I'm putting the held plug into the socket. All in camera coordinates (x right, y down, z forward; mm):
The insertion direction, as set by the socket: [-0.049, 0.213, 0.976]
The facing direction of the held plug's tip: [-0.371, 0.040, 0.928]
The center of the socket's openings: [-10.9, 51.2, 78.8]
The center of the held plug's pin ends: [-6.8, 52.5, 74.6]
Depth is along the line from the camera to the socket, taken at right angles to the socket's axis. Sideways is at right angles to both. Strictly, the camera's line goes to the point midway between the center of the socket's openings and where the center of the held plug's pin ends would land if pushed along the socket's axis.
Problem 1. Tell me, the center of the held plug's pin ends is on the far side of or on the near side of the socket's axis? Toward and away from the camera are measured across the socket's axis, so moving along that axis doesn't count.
Far side
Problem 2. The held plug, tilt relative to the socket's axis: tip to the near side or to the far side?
Near side
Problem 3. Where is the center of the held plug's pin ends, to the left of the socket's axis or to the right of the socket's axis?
Right
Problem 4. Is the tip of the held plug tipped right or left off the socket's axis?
Left
